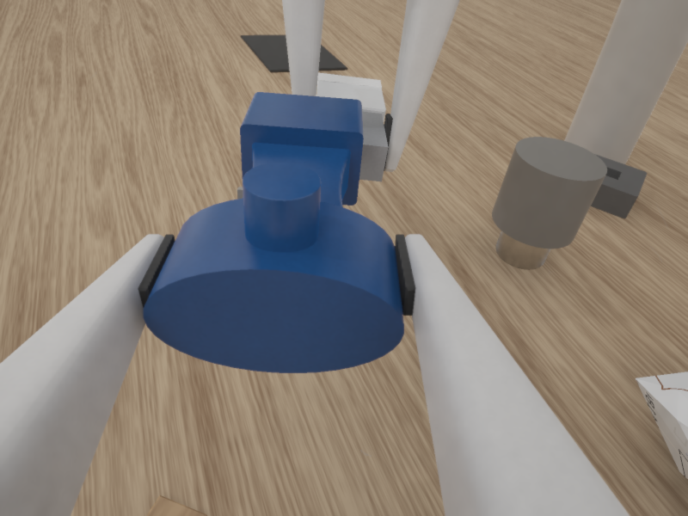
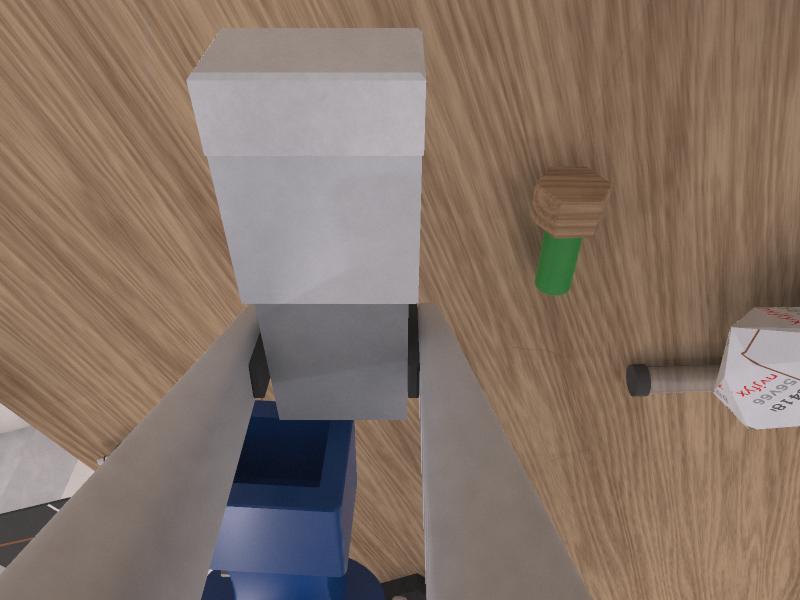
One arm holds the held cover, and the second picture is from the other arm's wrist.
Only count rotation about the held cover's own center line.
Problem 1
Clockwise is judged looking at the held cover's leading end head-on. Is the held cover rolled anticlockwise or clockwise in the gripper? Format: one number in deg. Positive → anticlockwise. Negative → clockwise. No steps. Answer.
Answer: 3.7
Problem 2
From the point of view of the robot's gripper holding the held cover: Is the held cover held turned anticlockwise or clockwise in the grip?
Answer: Clockwise
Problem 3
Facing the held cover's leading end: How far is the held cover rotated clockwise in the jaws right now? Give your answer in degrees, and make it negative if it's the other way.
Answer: -3.7
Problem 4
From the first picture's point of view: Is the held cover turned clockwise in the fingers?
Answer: Yes
